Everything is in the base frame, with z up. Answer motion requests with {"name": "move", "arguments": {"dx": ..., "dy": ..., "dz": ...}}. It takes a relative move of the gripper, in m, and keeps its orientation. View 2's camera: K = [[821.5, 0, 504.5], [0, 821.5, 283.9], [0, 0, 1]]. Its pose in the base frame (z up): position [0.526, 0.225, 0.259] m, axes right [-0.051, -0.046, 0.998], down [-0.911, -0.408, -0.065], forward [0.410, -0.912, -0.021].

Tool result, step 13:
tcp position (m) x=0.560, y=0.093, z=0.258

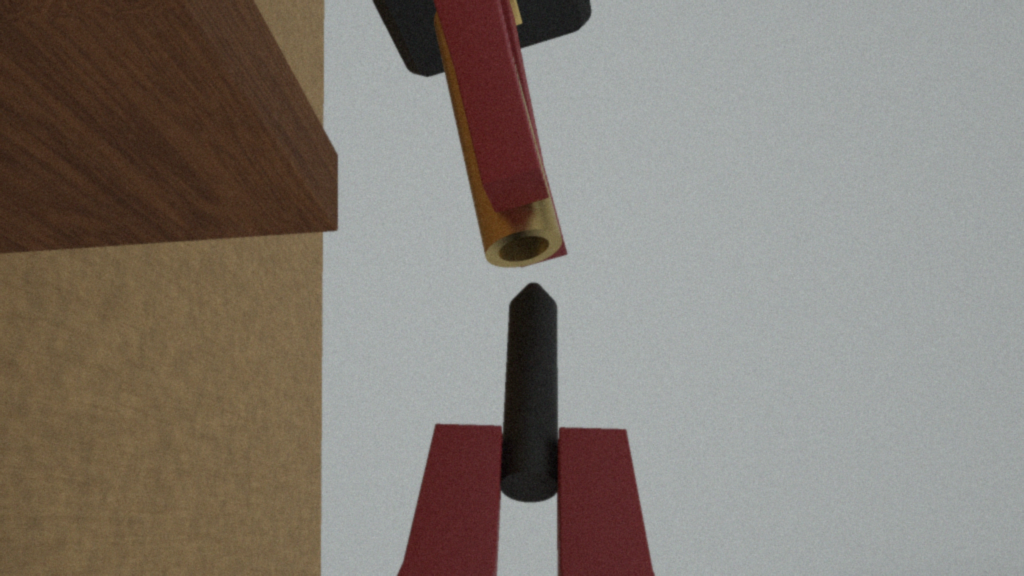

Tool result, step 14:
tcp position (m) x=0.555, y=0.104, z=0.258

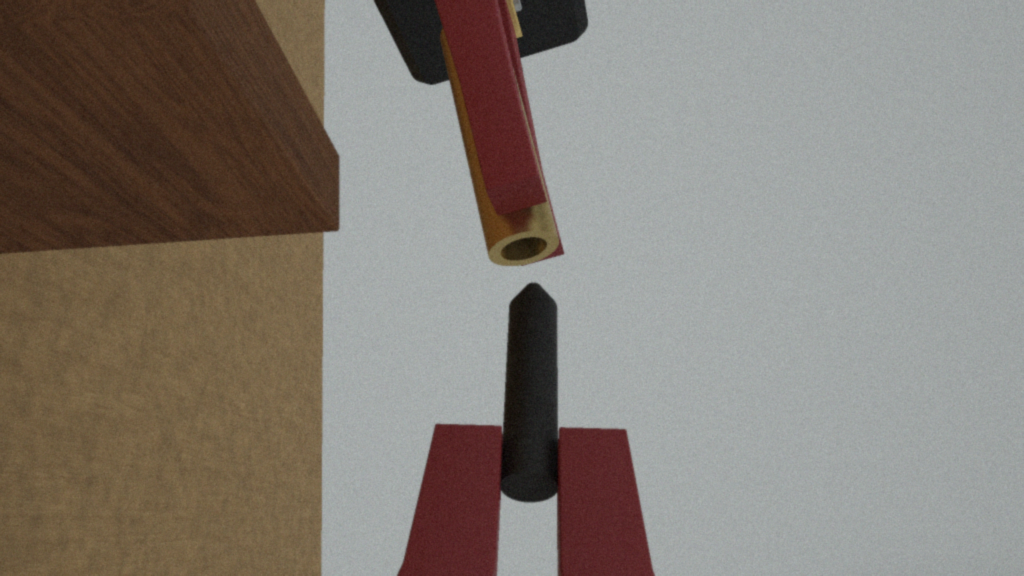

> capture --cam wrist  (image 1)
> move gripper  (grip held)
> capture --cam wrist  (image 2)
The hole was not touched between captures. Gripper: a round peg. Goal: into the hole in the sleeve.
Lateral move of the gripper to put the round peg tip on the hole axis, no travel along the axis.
{"name": "move", "arguments": {"dx": 0.000, "dy": -0.001, "dz": 0.000}}

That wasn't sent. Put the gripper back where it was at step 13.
{"name": "move", "arguments": {"dx": 0.005, "dy": -0.011, "dz": 0.000}}

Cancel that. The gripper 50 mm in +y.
{"name": "move", "arguments": {"dx": 0.000, "dy": 0.050, "dz": 0.000}}
